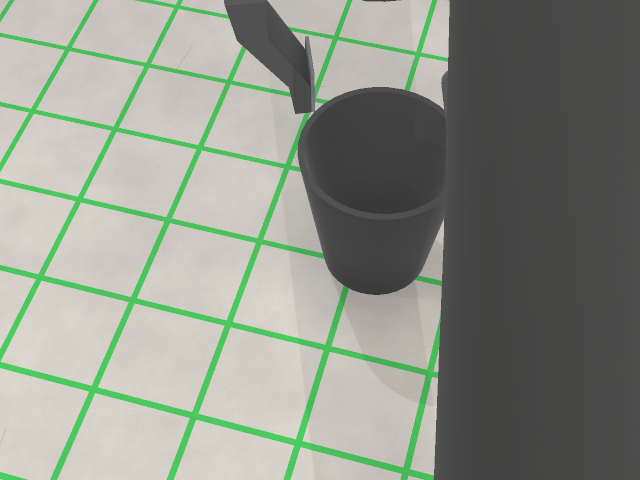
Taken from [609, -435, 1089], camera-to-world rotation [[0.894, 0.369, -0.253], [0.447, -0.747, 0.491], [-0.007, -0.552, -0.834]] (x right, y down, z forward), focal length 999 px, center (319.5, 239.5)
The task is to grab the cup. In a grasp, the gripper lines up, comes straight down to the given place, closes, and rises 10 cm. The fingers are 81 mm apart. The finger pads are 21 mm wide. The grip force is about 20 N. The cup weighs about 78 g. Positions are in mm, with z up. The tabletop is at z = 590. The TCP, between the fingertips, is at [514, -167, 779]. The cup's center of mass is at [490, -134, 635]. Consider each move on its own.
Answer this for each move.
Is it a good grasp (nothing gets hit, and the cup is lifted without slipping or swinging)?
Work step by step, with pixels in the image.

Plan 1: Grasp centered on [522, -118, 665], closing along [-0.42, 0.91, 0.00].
Open fingertips: [450, 237] and [444, 115]
Their height above the table: 75 mm
Way in: clear.
The fingers overlap it by 20 mm from their tips.
They meet a corner or a slope.
That's too steep for friction to hold.
Answer: No

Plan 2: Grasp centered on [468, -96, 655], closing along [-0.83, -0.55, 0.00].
Open fingertips: [299, 129] and [441, 116]
Their height above the table: 65 mm
Way in: clear.
The fingers overlap it by 30 mm from their tips.
They meet a corner or a slope.
That's too steep for friction to hold.
Answer: No
